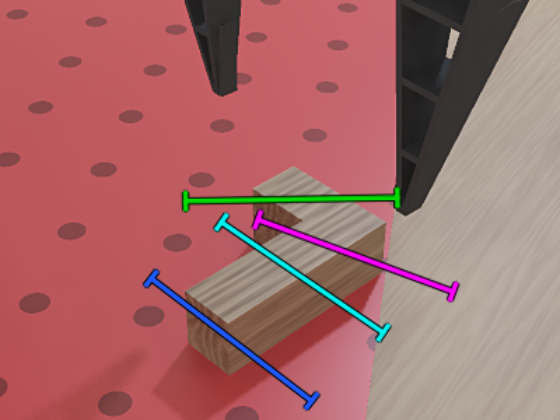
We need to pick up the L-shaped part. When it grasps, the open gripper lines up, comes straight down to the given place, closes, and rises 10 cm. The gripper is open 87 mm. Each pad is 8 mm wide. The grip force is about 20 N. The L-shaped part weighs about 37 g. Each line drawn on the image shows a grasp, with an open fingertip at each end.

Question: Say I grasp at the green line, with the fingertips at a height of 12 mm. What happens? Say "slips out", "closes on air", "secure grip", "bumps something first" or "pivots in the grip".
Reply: slips out
